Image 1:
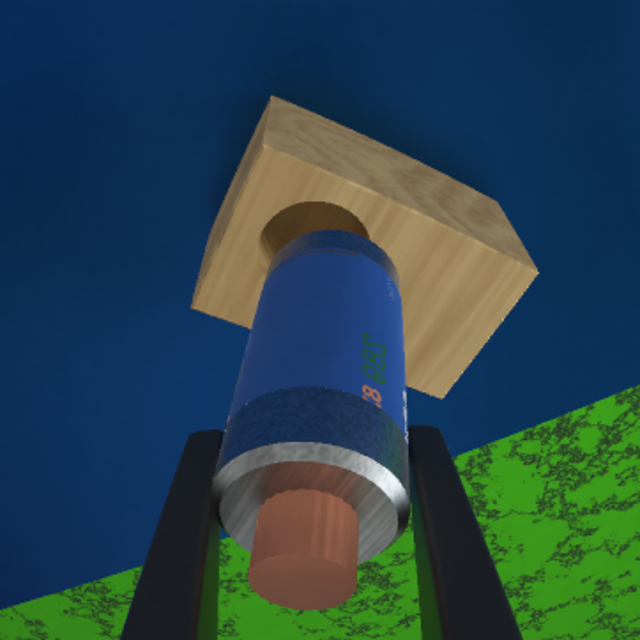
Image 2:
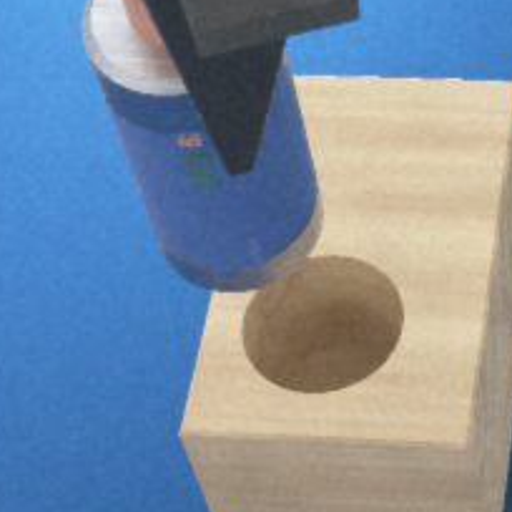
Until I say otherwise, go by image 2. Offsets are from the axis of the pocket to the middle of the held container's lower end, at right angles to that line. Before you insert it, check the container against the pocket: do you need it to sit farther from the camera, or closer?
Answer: Closer

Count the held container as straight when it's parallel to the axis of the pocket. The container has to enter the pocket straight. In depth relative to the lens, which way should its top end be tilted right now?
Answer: Away from the lens

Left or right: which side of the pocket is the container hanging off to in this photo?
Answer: left
